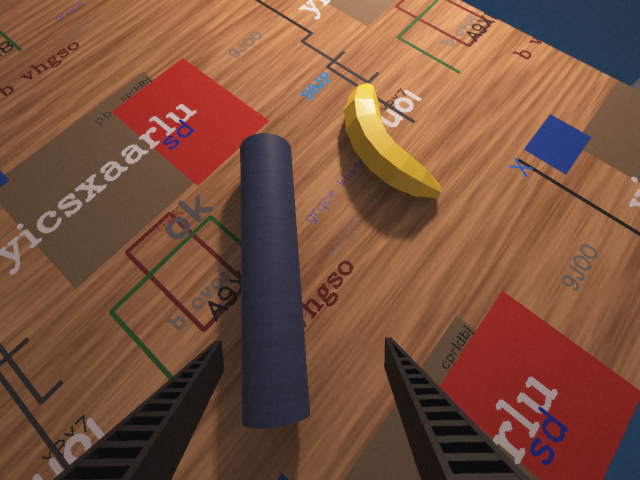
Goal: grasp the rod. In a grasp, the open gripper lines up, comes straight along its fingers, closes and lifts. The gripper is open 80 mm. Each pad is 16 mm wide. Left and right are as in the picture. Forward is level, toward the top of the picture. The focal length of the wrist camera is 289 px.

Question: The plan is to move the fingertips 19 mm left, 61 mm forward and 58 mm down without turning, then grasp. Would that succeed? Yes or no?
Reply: Yes
